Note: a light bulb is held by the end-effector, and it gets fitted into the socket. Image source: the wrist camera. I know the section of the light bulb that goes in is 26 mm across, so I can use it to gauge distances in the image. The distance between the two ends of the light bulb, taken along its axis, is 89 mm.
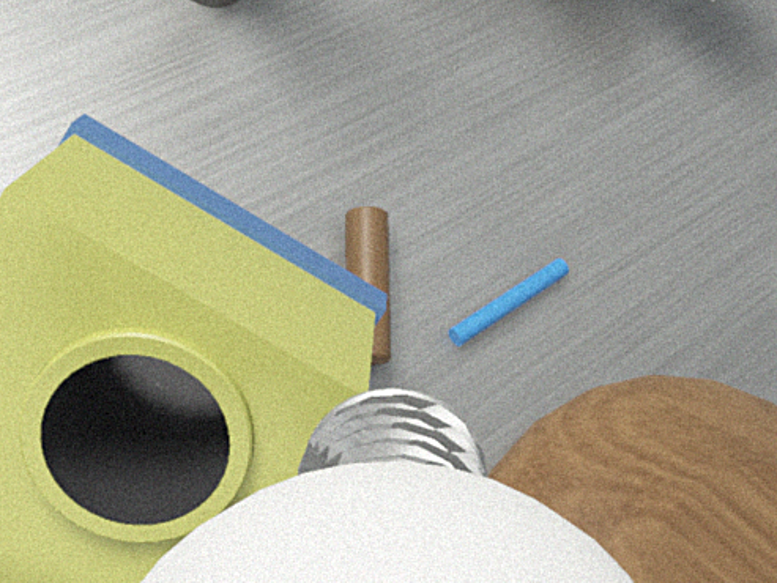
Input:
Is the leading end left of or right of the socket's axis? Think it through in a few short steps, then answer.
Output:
Leading end at (393, 467), socket at (135, 441)
Gap along the axis ≈ 3.6 mm
Pushed straight in, it lands at (393, 455)
Its miss has a component of 253.3 px right
Scale that way ≈ 7.11 px/mm
Offset = 253.3 / 7.11 = 35.6 mm
Answer: Right
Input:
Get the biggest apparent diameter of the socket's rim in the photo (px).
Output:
191 px
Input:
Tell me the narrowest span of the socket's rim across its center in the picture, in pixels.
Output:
168 px
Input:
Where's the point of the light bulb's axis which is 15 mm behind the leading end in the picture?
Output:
(391, 526)
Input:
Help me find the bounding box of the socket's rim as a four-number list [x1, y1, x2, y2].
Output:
[40, 354, 229, 525]
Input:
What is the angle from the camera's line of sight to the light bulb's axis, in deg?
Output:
29 degrees
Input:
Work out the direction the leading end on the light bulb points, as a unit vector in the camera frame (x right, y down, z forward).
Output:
[-0.03, -0.29, 0.96]
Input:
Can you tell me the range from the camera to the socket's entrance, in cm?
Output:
17.5 cm
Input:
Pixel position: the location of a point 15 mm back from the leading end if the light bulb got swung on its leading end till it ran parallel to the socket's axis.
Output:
(390, 525)
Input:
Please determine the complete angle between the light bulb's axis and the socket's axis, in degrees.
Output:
1 degree
